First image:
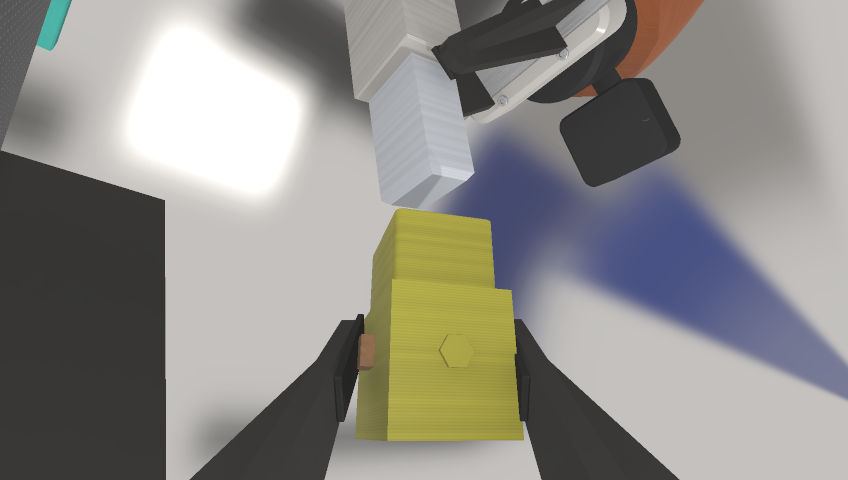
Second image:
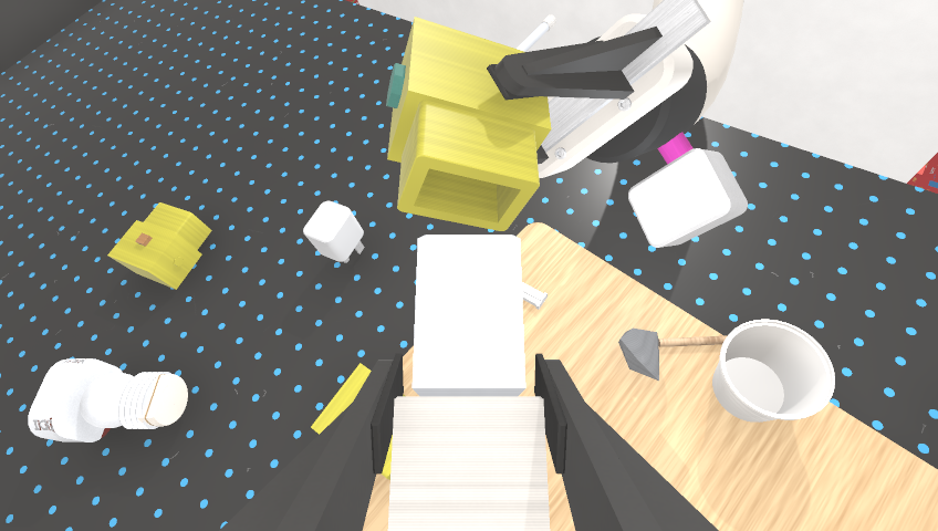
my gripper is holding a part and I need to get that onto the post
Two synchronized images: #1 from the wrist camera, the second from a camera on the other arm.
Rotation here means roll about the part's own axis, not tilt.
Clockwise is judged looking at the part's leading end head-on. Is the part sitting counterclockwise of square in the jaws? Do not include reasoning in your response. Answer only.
yes
